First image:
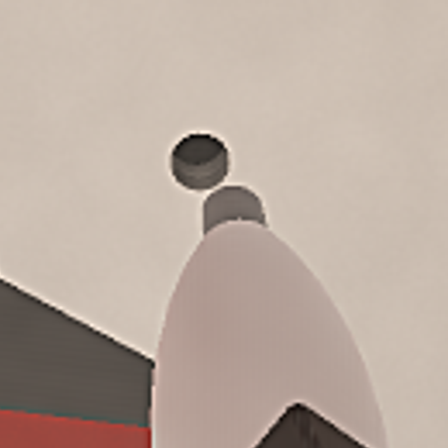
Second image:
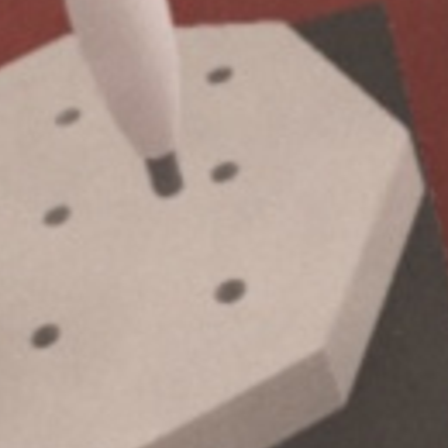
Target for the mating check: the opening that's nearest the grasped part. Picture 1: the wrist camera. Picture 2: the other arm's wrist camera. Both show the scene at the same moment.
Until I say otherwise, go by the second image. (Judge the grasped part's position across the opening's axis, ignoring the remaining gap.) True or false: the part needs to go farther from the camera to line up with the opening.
False

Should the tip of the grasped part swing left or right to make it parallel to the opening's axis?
right

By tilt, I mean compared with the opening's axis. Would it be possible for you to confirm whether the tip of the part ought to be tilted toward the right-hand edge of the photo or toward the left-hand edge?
It ought to be tilted toward the right-hand edge.
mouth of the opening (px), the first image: (200,162)
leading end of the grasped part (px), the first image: (232,212)
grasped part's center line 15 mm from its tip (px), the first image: (247,311)
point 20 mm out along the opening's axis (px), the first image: (211,244)
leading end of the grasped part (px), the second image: (168,188)
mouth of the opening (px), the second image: (230,291)
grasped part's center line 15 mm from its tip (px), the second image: (144,102)
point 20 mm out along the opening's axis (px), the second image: (189,191)
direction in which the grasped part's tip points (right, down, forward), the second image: [0.20, 0.81, 0.55]
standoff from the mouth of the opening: 20.7 mm
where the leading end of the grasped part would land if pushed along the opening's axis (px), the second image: (211,290)
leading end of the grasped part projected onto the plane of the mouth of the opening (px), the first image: (217,132)
